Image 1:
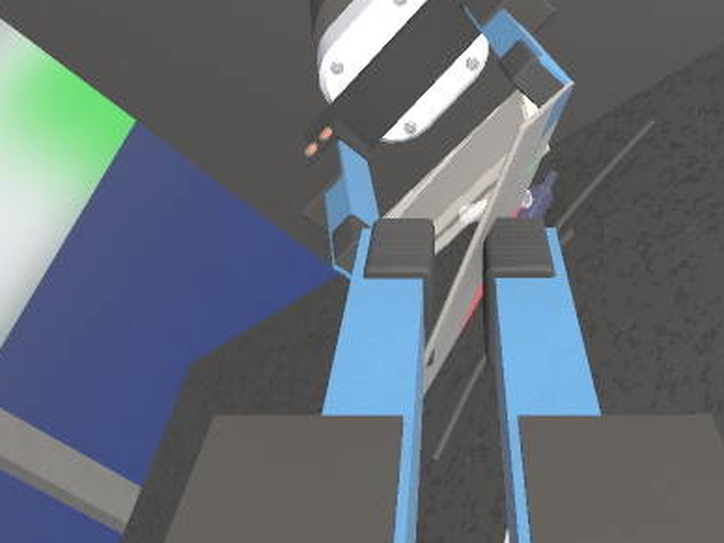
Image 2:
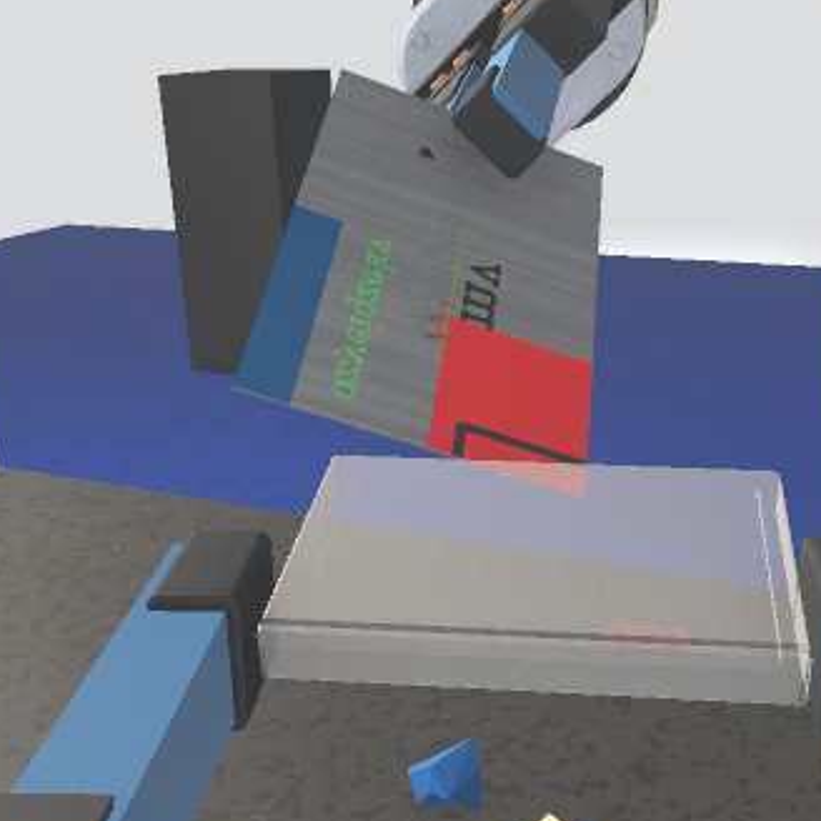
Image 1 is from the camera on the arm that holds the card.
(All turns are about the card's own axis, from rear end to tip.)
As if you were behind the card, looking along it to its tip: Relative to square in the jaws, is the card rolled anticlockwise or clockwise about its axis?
clockwise
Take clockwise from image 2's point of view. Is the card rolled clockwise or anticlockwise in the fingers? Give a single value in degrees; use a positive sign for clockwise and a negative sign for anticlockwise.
-23.0
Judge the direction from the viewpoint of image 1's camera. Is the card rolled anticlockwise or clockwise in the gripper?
clockwise
